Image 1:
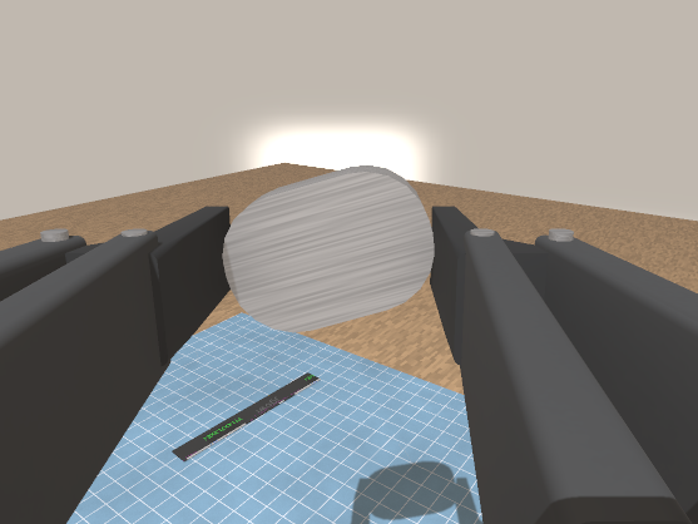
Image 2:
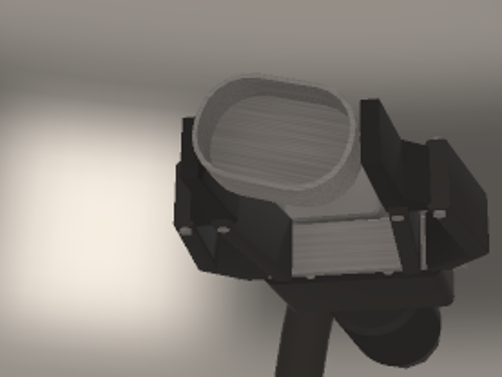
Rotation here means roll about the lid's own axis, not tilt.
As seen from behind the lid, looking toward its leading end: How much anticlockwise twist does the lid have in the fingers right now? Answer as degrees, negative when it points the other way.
+16
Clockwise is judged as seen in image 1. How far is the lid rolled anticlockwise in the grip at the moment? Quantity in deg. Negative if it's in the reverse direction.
+16
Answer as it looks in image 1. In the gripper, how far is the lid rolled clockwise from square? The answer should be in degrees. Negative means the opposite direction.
-16
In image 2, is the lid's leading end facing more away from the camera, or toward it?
toward
